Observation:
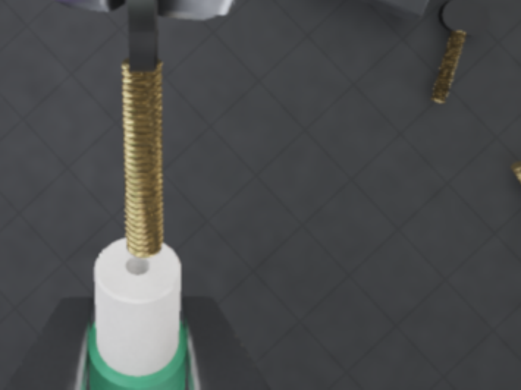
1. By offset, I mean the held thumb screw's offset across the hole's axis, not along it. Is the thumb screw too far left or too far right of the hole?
right
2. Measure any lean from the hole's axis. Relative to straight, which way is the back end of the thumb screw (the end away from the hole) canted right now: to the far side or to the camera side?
Far side
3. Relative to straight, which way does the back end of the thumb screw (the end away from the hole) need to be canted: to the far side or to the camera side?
Camera side
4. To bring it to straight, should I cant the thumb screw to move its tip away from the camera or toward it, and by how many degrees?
Tip away from the camera, 4°
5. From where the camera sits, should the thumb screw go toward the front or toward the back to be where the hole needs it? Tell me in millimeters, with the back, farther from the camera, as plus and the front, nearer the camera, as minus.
+22.6 mm
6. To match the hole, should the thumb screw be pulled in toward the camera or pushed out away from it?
Pushed out
